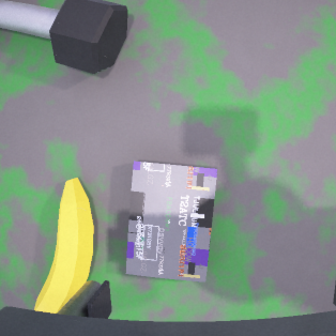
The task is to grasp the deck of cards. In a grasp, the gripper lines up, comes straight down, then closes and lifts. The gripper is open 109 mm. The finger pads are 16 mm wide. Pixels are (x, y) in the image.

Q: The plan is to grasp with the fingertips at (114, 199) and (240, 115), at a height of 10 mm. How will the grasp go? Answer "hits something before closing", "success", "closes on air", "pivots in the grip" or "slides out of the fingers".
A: slides out of the fingers
